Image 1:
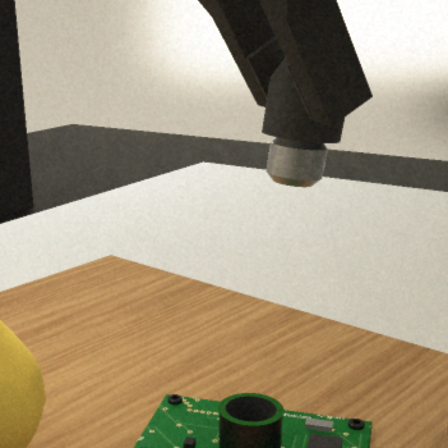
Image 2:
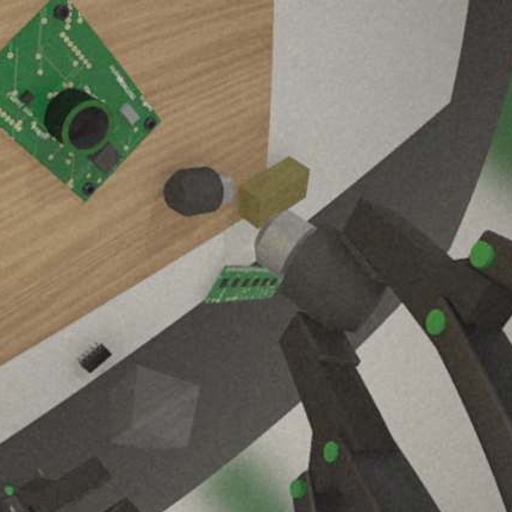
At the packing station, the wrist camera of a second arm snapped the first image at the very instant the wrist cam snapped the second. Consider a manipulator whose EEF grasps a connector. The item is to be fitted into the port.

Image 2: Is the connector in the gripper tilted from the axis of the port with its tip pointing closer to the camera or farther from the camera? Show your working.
Tip at (267, 231)
30 mm back along its center line: (352, 293)
If it were straight, that would be at (347, 295)
The difference has a component of 3.7 px farther from the camera
At about 0.98 px/mm, that's 3.7 / 0.98 = 3.8 mm
Its tail end leans asin(3.8 / 30) = 7° that way, so its tip points closer to the camera
=> Closer

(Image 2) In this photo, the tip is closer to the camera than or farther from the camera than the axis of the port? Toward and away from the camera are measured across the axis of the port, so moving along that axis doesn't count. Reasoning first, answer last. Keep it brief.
Image 2: tip at (267, 231), port at (89, 128)
Image 1: tip at (292, 182), port at (250, 408)
Let g be the gap along the axis, d the offset away from image 2's camera, and s the offset downward in image 2
s ≈ -7.0 mm
In image 2 it looks 56.6 mm out along the axis: 0.64 g + 0.77 d + 0.02 s = 56.6
In image 1 it looks 70.0 mm out along the axis: 0.87 g + 0.01 d - 0.5 s = 70.0
Solving: g = 76.3 mm, d = 10.3 mm
=> Farther

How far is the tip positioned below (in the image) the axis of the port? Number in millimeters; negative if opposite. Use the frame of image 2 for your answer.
-7.0
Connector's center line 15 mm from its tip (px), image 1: (301, 133)
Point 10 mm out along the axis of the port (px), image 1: (251, 382)
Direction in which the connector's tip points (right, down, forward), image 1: [-0.10, 0.92, 0.38]
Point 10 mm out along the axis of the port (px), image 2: (103, 138)
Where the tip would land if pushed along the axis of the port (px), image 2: (117, 125)
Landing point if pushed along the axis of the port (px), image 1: (281, 399)
